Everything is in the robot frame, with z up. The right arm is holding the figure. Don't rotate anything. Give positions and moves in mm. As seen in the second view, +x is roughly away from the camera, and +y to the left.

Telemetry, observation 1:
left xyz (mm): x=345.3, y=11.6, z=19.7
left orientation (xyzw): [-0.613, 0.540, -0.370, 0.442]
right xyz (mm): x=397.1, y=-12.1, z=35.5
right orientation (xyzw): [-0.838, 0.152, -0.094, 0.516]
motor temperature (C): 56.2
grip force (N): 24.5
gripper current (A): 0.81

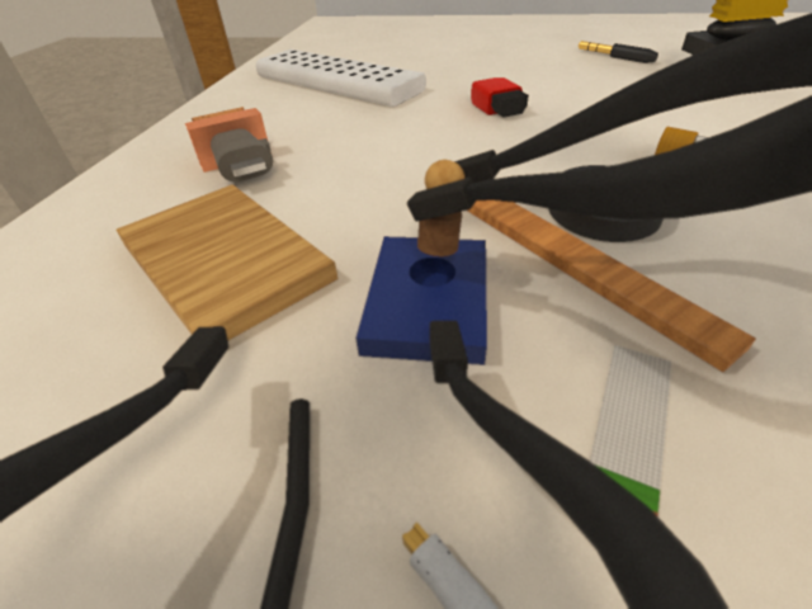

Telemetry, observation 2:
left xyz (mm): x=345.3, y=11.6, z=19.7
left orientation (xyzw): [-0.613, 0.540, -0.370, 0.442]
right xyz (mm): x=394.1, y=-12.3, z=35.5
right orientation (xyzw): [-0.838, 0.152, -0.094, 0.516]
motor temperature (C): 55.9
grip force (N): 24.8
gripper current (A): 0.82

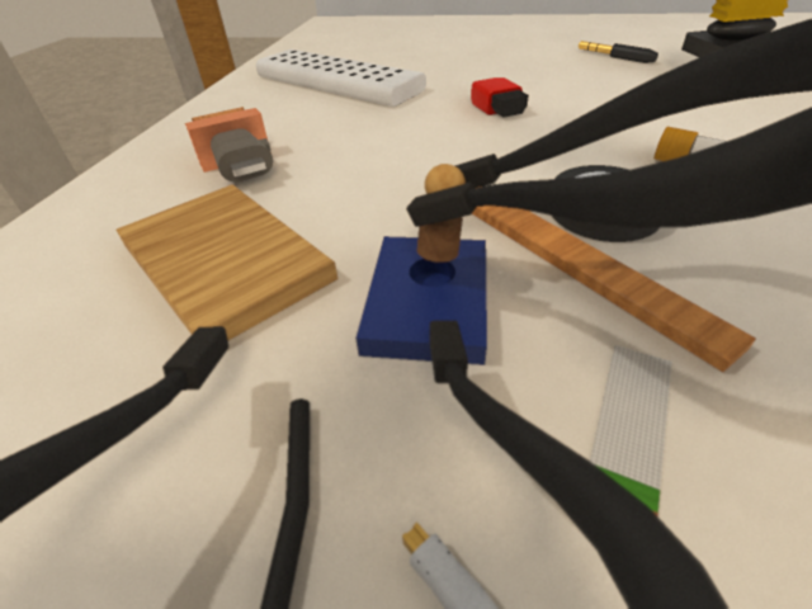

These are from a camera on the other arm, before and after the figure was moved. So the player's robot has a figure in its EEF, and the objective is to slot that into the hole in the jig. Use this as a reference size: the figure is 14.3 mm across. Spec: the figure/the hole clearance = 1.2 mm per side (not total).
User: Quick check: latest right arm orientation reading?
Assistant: [-0.838, 0.152, -0.094, 0.516]
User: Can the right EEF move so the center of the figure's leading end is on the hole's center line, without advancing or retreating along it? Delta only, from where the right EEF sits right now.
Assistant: x=0.6, y=1.9, z=0.0
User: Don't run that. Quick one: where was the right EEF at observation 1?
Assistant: x=397.1, y=-12.1, z=35.5
